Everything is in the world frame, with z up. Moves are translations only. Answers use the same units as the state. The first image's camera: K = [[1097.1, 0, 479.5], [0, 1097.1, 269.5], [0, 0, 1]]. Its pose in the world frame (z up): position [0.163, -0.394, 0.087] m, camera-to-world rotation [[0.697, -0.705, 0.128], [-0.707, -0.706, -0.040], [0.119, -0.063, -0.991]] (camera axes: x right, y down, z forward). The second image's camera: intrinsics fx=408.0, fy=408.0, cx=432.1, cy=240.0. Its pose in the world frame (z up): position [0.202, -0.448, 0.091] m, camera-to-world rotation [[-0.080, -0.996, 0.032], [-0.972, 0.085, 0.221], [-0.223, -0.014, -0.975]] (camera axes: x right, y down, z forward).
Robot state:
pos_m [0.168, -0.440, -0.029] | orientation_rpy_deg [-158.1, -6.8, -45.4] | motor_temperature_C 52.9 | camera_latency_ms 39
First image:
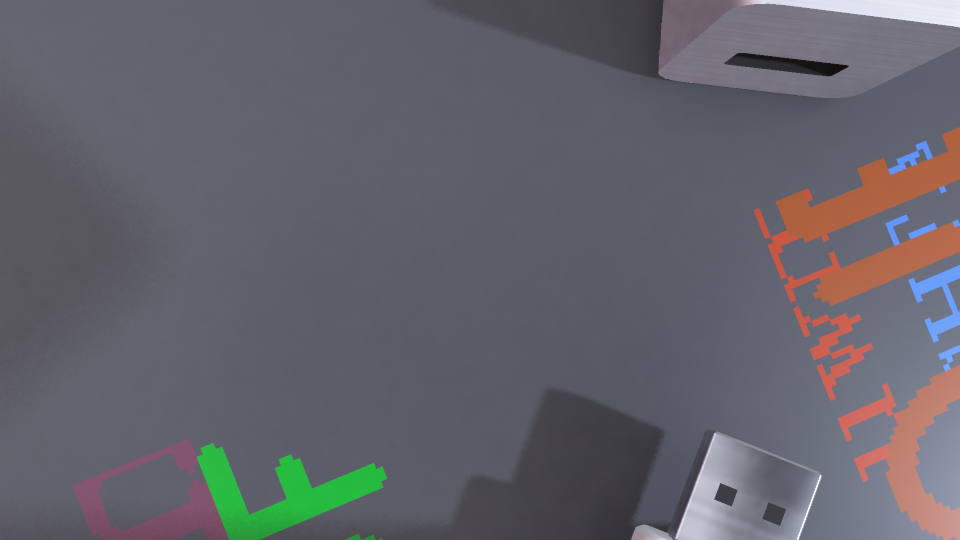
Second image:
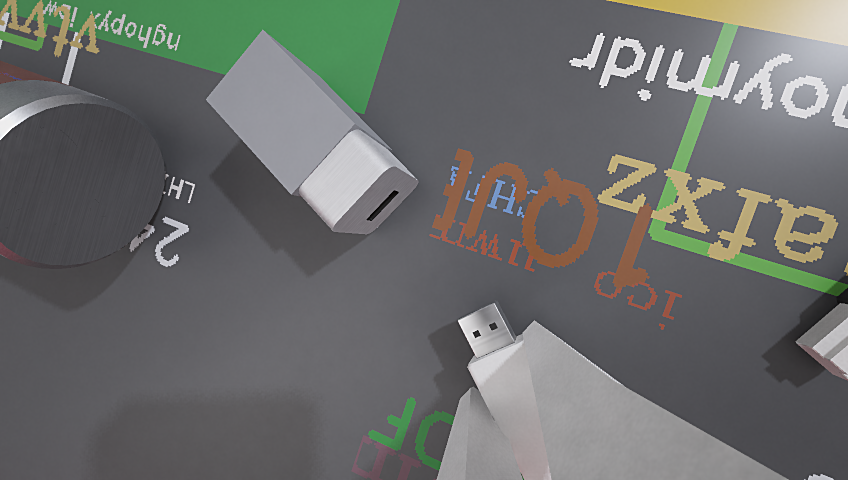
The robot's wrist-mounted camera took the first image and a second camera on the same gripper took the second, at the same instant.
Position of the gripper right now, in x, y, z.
[0.168, -0.440, -0.029]
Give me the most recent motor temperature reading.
52.9 C
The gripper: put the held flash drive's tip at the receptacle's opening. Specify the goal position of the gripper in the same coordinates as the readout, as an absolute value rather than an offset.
[0.201, -0.414, -0.031]
